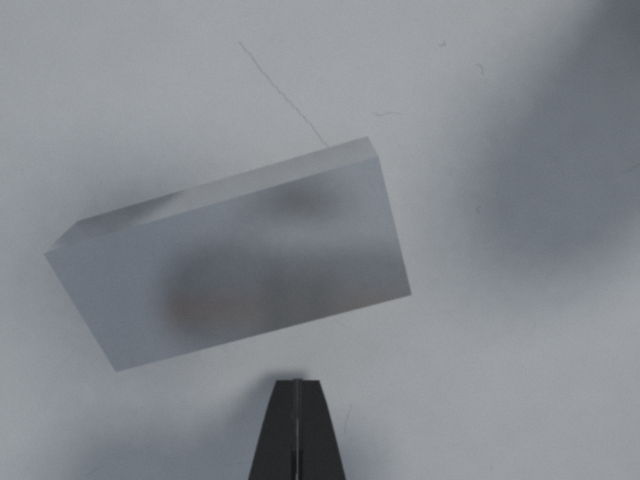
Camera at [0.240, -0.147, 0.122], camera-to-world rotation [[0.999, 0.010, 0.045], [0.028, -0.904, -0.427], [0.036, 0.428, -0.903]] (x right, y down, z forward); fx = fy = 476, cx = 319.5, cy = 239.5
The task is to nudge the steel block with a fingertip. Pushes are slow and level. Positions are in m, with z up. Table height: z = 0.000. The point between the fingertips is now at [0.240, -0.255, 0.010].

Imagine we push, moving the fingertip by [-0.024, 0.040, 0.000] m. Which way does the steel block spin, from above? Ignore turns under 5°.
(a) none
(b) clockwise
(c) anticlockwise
b
